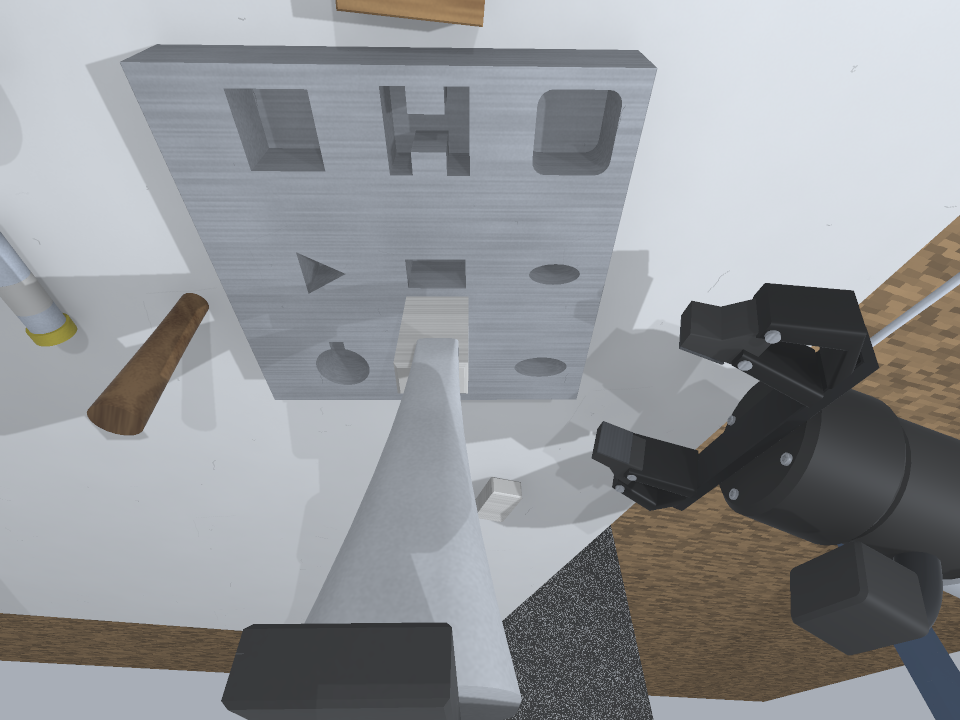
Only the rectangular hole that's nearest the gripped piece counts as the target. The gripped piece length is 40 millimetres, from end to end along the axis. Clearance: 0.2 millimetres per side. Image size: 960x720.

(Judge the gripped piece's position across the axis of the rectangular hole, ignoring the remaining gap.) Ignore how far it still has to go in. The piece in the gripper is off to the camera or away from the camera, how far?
Away from the camera, 5.7 mm.
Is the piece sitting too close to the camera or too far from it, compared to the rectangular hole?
Too far
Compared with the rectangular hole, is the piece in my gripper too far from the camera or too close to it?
It's too far from the camera.
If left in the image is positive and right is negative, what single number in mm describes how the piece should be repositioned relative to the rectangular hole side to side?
+2.0 mm
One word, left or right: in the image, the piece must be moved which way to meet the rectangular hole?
left
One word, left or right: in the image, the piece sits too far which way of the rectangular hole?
right
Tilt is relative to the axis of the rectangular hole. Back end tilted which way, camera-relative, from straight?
Toward the camera.
